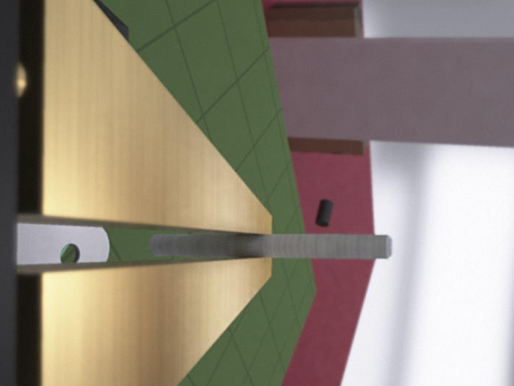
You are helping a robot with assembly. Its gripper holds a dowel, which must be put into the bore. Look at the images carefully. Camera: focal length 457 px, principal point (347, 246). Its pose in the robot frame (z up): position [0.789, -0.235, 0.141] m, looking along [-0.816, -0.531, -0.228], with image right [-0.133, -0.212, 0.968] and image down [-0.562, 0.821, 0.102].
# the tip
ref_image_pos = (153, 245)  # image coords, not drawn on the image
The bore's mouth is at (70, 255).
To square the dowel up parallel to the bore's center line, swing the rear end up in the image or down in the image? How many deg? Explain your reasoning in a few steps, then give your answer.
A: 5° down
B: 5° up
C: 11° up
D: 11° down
Tip at (153, 245)
50 mm back along its center line: (303, 246)
If it were straight, that would be at (302, 262)
The difference has a component of 16.2 px up in the image
At about 3.44 px/mm, that's 16.2 / 3.44 = 4.7 mm
Its rear end leans asin(4.7 / 50) = 5° that way, so its tip points down in the image
=> A
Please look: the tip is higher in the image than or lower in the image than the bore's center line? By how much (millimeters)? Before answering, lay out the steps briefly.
Tip at (153, 245), bore at (70, 255)
Gap along the axis ≈ 23.6 mm
Pushed straight in, it lands at (90, 237)
Its miss has a component of 20.1 px up in the image
Scale that way ≈ 3.14 px/mm
Offset = 20.1 / 3.14 = 6.4 mm
=> 6.4 mm higher
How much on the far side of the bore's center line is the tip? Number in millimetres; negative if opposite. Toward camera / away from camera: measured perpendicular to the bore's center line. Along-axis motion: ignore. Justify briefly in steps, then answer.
Tip at (153, 245), bore at (70, 255)
Gap along the axis ≈ 23.6 mm
Pushed straight in, it lands at (90, 237)
Its miss has a component of 17.0 px farther from the camera
Scale that way ≈ 2.47 px/mm
Offset = 17.0 / 2.47 = 6.9 mm
=> 6.9
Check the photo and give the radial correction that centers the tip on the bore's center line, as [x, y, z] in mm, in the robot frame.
[2.9, 8.9, 0.0]
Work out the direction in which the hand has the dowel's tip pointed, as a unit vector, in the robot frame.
[-0.05, 0.08, -1.00]
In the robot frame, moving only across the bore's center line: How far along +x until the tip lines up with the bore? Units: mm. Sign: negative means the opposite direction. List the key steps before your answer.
Move down in the image ≈ 6.4 mm, along [-0.48, 0.88, 0.00]
Move farther from the camera ≈ -6.9 mm, along [-0.88, -0.48, 0.00]
x: 6.4 × -0.48 + -6.9 × -0.88 = 3.0 mm
=> 3.0
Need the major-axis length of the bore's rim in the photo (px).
23
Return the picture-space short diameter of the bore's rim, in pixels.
18
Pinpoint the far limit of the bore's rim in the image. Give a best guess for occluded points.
(79, 256)
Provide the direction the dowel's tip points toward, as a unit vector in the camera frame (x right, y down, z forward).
[-0.97, -0.01, 0.23]
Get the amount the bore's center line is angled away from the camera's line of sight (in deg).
46
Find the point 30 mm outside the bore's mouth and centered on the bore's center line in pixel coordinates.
(154, 266)
